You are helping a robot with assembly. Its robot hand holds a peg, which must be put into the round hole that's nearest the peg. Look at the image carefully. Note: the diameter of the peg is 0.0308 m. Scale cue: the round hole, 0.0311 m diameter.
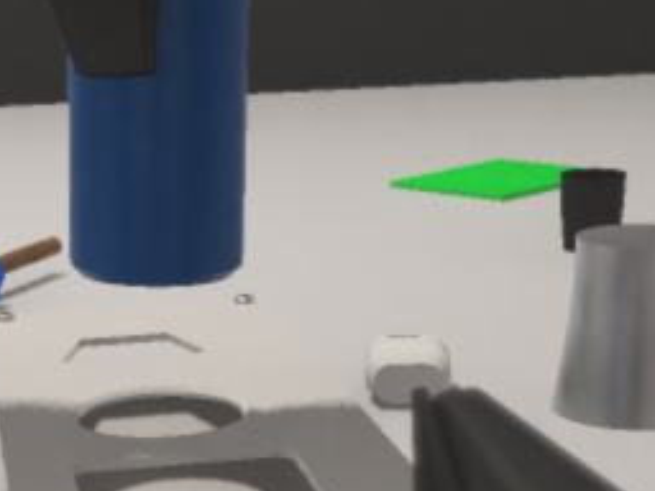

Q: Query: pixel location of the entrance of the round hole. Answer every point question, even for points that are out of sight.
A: [160, 410]

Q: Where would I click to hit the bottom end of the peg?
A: [156, 273]

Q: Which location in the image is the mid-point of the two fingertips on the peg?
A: [160, 61]

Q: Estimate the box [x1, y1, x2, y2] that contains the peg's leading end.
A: [81, 259, 231, 287]

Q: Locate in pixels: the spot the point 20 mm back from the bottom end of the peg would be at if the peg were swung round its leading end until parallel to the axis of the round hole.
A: [151, 159]

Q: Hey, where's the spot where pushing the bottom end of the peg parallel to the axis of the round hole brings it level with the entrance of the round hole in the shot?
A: [162, 419]

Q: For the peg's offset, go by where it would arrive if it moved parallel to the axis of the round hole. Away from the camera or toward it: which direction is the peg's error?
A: Toward the camera.

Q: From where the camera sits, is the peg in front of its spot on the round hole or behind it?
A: in front

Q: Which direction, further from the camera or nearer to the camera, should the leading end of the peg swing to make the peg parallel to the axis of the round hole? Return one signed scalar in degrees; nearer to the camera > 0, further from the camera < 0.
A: -1

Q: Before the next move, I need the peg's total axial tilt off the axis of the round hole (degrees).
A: 3

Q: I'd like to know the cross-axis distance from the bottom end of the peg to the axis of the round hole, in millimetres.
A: 6.0
